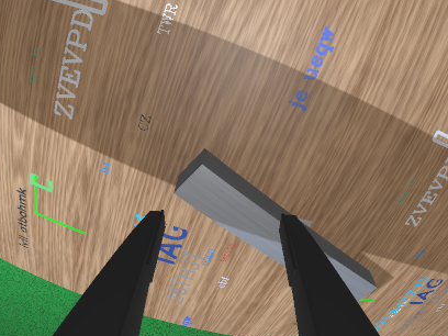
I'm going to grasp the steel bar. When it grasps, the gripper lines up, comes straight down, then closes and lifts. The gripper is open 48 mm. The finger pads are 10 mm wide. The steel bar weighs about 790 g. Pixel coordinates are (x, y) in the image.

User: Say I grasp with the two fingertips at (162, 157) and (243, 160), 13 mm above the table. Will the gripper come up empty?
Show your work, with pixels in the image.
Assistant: Way in: clear.
The fingers overlap it by 7 mm from their tips.
They meet a corner or a slope.
That's too steep for friction to hold.
Answer: Yes.
